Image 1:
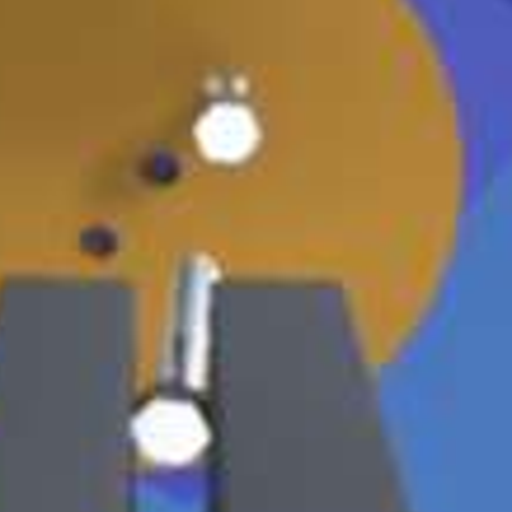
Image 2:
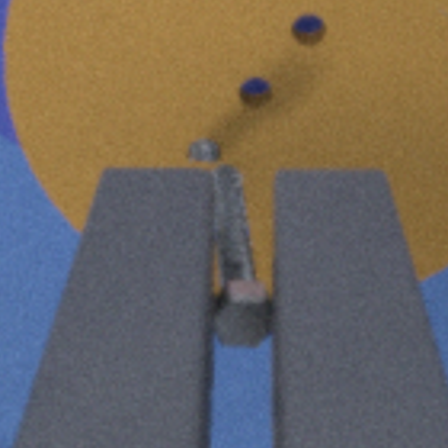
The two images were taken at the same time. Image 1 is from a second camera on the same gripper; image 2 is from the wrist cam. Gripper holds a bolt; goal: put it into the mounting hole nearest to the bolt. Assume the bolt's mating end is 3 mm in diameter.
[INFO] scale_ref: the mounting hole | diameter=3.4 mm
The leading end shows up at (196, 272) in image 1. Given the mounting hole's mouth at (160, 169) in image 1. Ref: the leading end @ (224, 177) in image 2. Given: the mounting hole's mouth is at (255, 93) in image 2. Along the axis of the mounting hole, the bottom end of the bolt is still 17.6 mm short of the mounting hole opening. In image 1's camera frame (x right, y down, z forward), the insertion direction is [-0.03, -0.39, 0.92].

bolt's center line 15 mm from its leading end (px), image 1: (178, 376)
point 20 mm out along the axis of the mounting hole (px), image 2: (256, 193)
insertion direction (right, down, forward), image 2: [-0.03, -0.40, 0.92]
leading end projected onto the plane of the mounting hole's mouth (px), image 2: (227, 91)
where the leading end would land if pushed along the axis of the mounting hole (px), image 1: (194, 172)

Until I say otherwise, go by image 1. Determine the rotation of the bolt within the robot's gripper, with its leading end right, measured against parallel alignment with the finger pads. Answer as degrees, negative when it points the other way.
+5

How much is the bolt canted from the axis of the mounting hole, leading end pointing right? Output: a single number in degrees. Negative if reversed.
+5

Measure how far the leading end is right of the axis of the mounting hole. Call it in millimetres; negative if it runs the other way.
+2.8

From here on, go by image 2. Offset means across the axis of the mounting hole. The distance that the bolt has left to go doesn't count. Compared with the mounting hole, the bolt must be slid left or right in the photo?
Right

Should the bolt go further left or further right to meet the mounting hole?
right

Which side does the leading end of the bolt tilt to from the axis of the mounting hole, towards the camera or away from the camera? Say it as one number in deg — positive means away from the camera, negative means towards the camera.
-1

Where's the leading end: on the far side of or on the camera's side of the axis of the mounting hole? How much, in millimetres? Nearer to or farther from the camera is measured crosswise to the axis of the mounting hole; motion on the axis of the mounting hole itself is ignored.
0.2 mm to the camera's side
